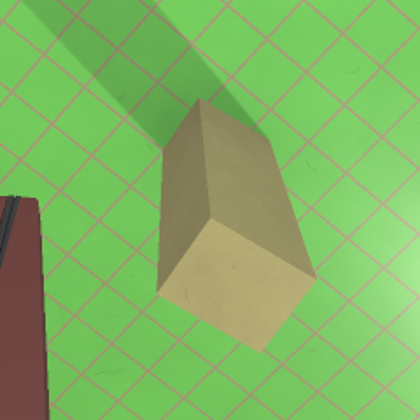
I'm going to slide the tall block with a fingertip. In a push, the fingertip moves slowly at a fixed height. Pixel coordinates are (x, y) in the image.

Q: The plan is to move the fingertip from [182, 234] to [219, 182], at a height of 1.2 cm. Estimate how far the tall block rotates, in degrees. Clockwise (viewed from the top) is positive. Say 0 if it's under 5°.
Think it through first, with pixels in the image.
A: In the image, it goes mostly up.
The center of mass is at [224, 201]. Projected to the push's height, it's at [217, 155].
The push's line passes right of the center of mass.
Pushing up, right of the center of mass, turns it counterclockwise.
Answer: -14
